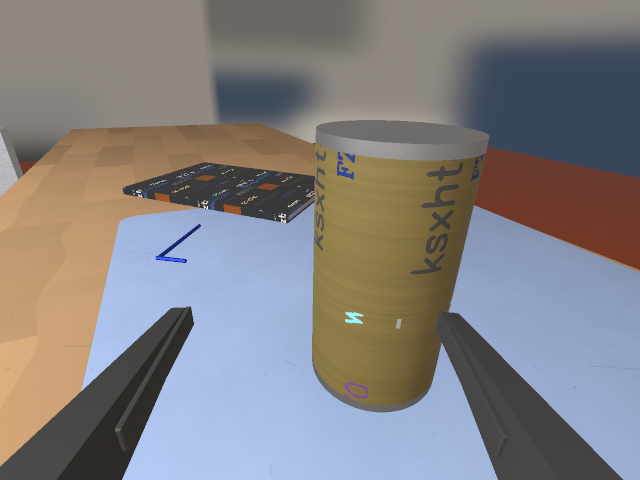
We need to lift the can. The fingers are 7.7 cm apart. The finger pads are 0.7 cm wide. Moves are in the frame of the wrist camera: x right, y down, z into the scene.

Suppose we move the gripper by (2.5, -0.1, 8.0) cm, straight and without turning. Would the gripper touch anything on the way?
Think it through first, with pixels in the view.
Path of the gripper's tip: (315, 317) to (363, 281)
Height above the table: 7.2 cm to 3.9 cm
After 3.0 cm, a finger hits the can at (434, 308).
Answer: Yes.

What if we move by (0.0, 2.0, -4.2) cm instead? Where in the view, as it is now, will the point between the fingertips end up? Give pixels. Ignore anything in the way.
(312, 470)

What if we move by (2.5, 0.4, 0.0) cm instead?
(394, 328)
